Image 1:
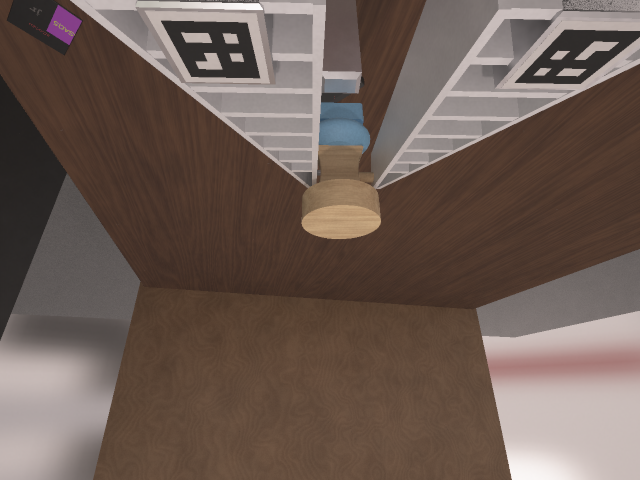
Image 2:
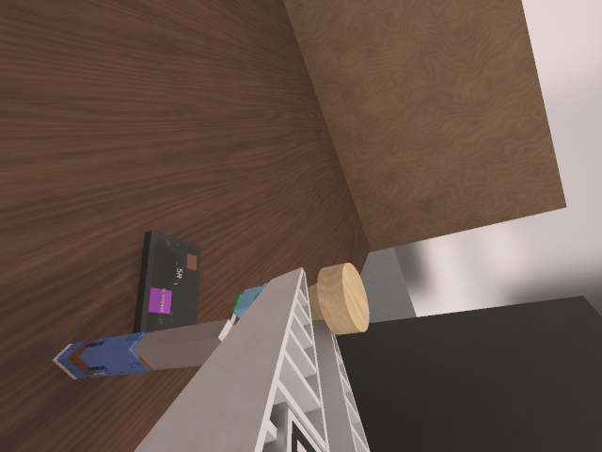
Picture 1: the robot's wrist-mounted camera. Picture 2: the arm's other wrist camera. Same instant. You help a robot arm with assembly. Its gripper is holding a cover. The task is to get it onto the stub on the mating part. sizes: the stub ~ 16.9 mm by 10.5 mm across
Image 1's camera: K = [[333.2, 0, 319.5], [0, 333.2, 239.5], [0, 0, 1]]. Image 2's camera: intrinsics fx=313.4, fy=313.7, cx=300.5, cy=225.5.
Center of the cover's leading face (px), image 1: [337, 115]
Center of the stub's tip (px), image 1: [340, 86]
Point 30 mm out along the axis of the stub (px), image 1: [342, 142]
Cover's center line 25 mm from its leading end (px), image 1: [338, 158]
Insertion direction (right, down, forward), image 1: [0.00, -0.90, 0.43]
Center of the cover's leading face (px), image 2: [250, 314]
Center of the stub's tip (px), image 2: [236, 340]
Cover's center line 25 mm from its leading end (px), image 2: [293, 307]
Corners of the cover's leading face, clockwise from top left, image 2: [245, 288], [265, 318], [254, 341], [232, 310]
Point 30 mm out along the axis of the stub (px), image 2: [292, 332]
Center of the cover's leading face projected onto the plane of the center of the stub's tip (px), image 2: [249, 314]
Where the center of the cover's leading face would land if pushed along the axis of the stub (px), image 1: [337, 115]
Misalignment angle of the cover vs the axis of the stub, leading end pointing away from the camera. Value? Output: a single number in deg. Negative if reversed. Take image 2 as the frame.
0
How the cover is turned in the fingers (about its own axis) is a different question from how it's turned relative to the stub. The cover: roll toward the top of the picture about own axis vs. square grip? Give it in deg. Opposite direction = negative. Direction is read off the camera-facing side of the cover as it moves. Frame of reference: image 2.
0
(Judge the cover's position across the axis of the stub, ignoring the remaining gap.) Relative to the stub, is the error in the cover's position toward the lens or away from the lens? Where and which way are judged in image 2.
Away from the lens
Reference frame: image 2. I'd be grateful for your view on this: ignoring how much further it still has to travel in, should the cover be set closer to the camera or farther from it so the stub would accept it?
closer
